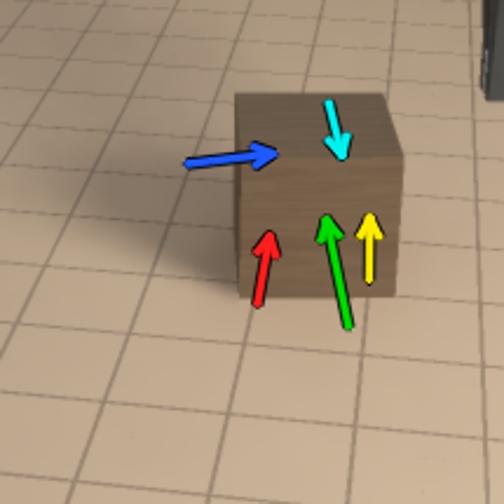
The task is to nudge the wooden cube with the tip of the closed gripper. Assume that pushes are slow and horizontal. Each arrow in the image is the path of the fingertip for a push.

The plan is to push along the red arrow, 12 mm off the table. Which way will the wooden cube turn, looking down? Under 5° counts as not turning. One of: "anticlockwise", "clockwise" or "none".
clockwise
